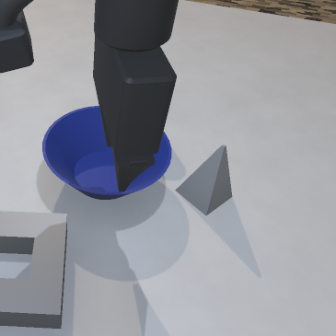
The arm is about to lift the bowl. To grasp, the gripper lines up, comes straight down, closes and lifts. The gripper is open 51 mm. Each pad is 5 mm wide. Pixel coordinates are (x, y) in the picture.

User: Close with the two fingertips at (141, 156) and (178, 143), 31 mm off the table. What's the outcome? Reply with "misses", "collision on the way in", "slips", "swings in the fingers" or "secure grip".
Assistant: swings in the fingers
